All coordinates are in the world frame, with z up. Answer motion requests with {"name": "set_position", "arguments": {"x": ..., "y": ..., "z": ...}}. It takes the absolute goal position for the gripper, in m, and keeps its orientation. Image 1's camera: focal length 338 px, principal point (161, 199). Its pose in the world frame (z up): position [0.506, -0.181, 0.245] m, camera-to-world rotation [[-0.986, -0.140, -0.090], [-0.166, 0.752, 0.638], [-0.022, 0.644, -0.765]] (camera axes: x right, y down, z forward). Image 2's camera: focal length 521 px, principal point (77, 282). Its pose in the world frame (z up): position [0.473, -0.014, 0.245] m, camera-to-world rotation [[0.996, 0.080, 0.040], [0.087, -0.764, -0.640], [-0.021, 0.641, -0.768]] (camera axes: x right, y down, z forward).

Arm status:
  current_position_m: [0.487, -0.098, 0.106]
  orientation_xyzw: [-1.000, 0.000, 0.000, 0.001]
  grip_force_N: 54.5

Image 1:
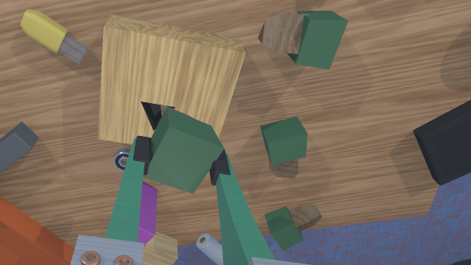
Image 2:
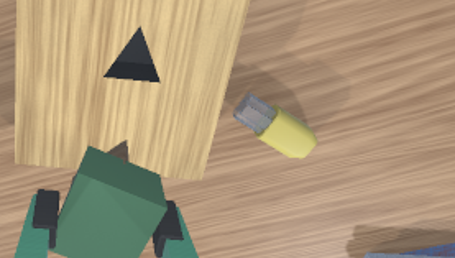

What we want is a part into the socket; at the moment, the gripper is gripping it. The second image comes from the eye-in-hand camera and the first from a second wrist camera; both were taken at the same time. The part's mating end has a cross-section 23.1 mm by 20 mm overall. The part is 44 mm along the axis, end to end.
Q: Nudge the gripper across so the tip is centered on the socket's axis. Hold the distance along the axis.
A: {"name": "set_position", "arguments": {"x": 0.494, "y": -0.077, "z": 0.106}}
